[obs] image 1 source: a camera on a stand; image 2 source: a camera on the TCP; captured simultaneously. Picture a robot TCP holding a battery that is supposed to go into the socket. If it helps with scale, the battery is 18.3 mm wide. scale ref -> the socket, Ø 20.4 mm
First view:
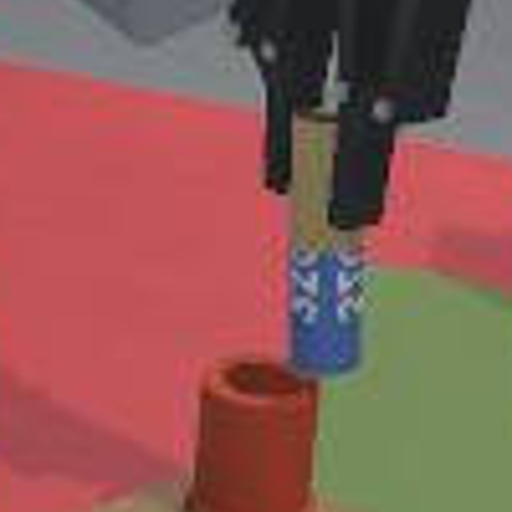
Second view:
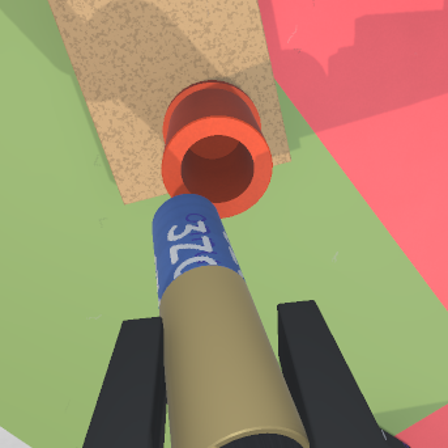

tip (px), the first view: (324, 364)
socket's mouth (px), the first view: (261, 379)
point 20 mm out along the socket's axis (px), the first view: (268, 308)
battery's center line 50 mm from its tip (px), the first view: (327, 173)
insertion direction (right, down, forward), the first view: [-0.08, 0.86, 0.50]
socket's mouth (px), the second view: (217, 169)
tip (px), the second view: (186, 223)
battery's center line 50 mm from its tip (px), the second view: (224, 382)
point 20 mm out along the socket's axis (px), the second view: (222, 204)
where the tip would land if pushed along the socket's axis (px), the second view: (186, 212)
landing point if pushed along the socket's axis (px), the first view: (322, 385)
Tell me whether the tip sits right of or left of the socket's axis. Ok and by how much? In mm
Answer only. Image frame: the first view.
right, 16 mm
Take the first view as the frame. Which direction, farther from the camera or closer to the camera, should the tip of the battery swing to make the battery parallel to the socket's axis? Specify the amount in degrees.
farther, 6°
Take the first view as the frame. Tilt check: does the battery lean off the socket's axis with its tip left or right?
right
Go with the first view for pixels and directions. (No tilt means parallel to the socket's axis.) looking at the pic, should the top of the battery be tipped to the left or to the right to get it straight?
right
